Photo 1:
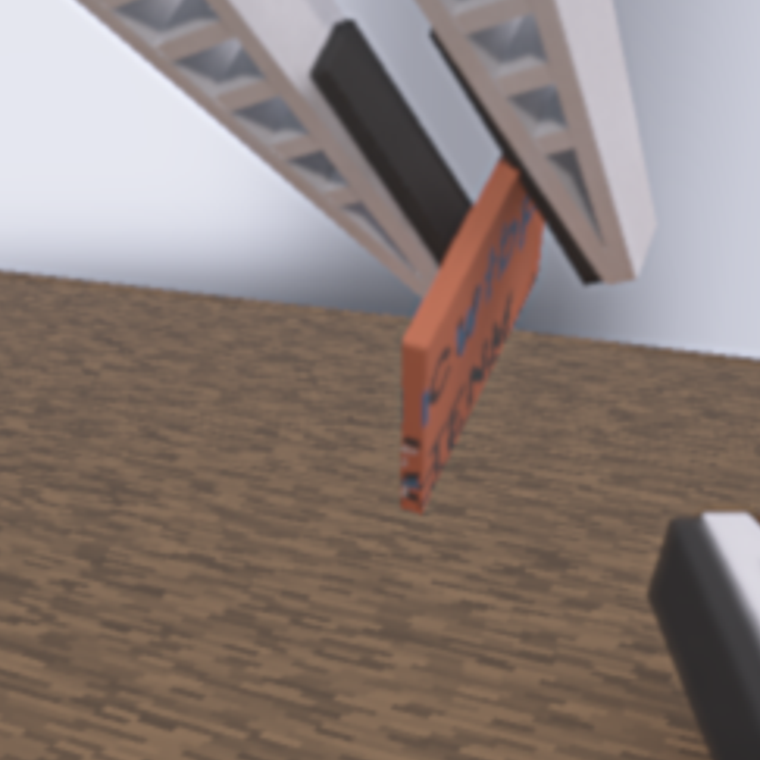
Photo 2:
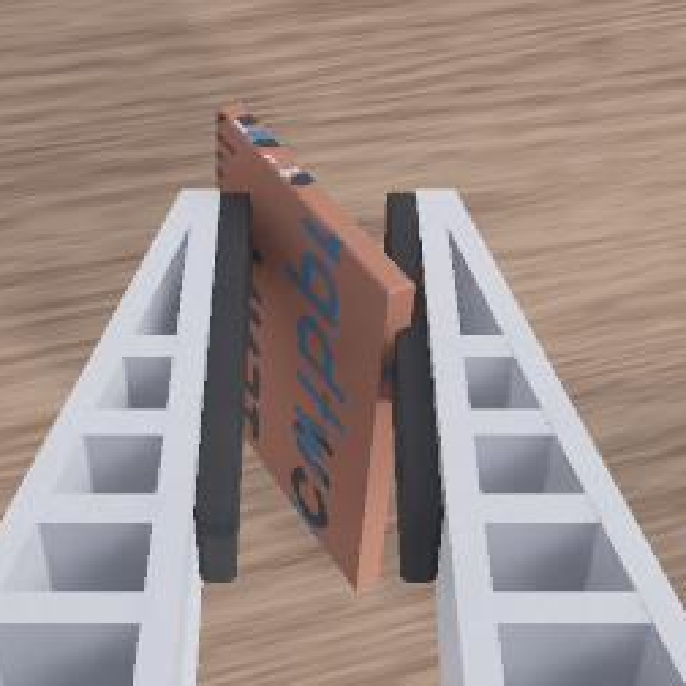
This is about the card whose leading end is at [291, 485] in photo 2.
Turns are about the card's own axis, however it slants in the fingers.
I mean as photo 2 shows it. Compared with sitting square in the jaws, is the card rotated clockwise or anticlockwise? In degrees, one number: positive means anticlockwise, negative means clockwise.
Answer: 31
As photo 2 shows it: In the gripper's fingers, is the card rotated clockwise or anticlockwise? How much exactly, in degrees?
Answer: 31° anticlockwise
